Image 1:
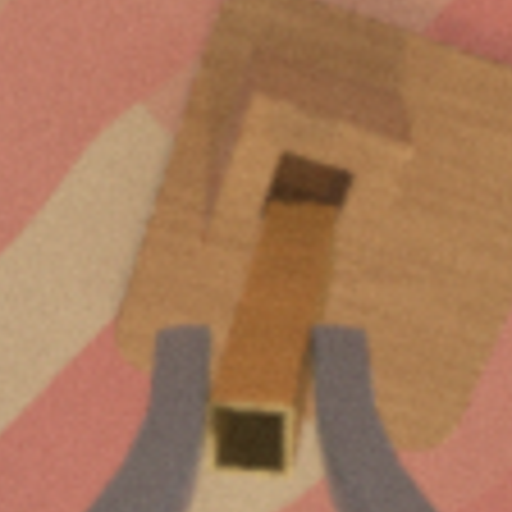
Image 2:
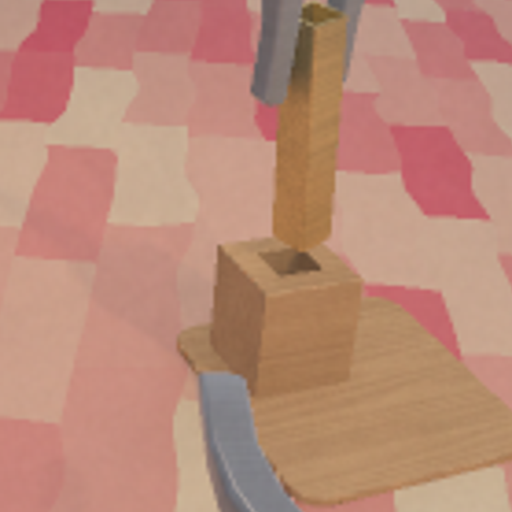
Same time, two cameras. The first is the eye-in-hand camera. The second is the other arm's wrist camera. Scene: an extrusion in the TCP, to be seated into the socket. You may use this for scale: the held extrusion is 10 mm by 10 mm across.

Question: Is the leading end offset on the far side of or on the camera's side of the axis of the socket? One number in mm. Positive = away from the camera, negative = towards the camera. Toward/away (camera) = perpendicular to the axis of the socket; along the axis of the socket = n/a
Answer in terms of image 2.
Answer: -2.5
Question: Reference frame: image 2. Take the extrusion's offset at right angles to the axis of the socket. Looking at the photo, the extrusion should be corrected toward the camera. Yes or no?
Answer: No
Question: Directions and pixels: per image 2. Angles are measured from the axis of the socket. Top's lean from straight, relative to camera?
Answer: 7.8° toward the camera.
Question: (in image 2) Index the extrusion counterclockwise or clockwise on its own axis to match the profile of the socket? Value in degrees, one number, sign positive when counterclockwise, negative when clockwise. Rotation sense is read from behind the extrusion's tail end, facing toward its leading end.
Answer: -18.2
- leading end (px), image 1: (302, 234)
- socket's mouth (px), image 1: (306, 196)
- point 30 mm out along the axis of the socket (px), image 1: (310, 275)
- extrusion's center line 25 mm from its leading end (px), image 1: (281, 315)
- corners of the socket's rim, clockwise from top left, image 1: (282, 149), (356, 173), (329, 242), (256, 218)
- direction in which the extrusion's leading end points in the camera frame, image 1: [0.13, -0.48, 0.87]
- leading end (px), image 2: (301, 235)
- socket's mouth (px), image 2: (290, 261)
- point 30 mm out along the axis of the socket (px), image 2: (303, 141)
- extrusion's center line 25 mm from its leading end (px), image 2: (307, 140)
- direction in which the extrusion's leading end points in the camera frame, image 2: [0.04, 0.76, 0.64]
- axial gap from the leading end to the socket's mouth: 8.0 mm
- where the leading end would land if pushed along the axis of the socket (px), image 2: (297, 267)
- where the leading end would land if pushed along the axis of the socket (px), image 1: (301, 214)
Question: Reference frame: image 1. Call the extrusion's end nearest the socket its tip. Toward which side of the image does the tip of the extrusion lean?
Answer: Right
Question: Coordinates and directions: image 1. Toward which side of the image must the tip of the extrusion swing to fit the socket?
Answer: Left
